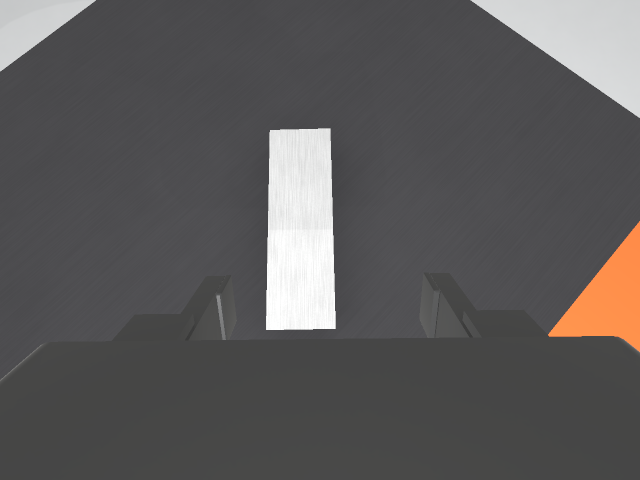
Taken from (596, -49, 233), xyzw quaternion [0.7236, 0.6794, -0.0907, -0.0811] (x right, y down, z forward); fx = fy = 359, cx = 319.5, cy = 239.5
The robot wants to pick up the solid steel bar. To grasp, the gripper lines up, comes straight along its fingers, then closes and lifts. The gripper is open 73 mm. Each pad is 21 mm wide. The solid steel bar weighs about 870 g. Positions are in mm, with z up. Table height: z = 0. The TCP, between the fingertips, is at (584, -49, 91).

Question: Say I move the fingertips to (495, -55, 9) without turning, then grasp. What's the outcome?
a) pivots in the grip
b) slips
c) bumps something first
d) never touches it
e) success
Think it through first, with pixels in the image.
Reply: Open fingertips: (255, 175) and (363, 173)
Their height above the table: 9 mm
Way in: clear.
The fingers overlap it by 22 mm from their tips.
Width at the pads: 40 mm
Once gripped, the pads press on it head-on.
Weight: about 870 g
Center of mass: (301, 227)
That's more twist than the pads can resist.
Answer: a
